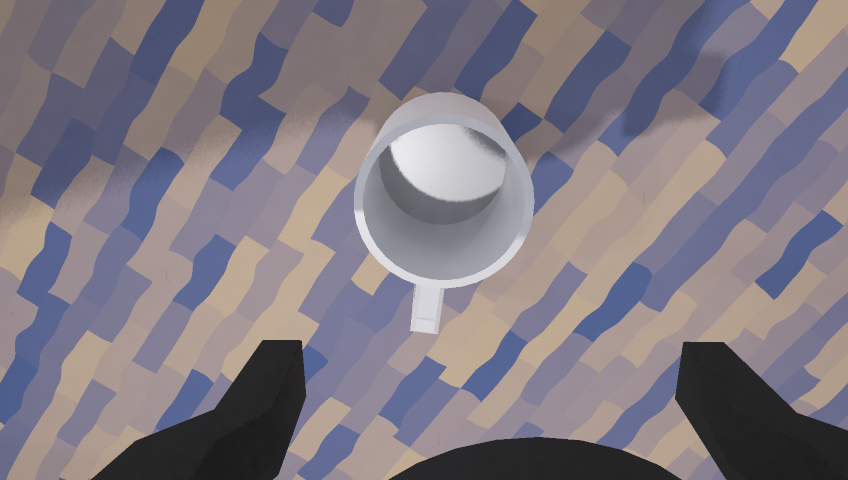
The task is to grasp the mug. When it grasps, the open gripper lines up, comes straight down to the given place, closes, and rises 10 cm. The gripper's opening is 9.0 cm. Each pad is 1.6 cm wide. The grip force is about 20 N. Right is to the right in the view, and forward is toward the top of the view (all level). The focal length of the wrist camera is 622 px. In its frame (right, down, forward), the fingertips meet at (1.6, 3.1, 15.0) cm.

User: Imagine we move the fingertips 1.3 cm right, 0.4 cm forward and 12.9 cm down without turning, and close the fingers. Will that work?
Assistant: No.

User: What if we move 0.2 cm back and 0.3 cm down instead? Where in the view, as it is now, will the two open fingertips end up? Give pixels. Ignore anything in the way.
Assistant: (306, 371) and (673, 373)

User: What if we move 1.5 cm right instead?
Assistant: (366, 370) and (742, 371)

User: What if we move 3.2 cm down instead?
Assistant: (326, 312) and (638, 312)
